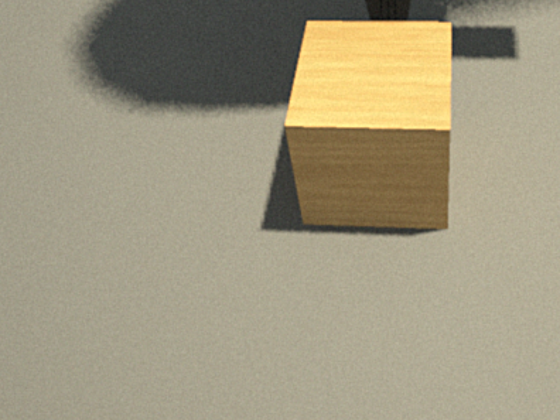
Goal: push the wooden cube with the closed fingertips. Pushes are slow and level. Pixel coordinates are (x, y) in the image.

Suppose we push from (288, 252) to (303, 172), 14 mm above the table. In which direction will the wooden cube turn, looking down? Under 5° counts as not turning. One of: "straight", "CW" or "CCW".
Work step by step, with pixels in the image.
In the image, it goes mostly up.
The center of mass is at (376, 123). Projected to the push's height, it's at (377, 137).
The push's line passes left of the center of mass.
Pushing up, left of the center of mass, turns it clockwise.
Answer: CW
